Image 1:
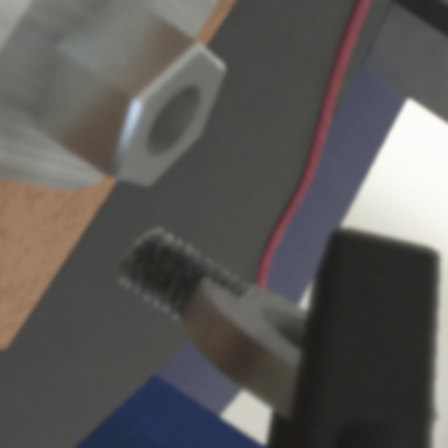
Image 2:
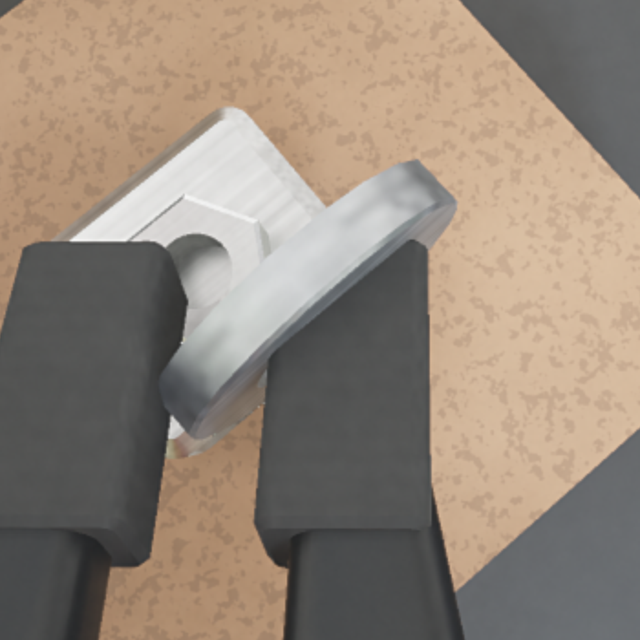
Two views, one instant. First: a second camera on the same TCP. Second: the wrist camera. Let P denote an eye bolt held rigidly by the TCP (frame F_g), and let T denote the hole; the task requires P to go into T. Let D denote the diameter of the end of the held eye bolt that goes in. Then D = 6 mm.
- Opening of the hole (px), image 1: [174, 121]
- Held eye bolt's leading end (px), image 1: [139, 254]
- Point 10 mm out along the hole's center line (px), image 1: [282, 192]
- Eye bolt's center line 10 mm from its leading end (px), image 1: [238, 316]
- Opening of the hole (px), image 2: [194, 270]
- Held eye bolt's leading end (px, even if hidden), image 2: [336, 324]
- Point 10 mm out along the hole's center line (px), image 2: [168, 253]
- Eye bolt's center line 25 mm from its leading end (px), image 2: [300, 288]
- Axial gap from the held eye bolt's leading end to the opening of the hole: 1.3 mm
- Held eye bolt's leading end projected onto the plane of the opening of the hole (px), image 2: [337, 325]
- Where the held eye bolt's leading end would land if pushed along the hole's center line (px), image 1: [126, 246]

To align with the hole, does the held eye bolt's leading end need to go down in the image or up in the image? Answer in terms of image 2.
Up

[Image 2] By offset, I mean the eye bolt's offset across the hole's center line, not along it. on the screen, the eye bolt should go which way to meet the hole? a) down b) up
b

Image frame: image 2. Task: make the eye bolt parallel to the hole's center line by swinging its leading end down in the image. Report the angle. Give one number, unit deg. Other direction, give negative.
0

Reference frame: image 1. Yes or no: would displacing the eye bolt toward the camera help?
Yes

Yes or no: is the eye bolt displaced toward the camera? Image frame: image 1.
No

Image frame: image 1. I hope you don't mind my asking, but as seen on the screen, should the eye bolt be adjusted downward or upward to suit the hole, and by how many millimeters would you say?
Upward, 10.6 mm
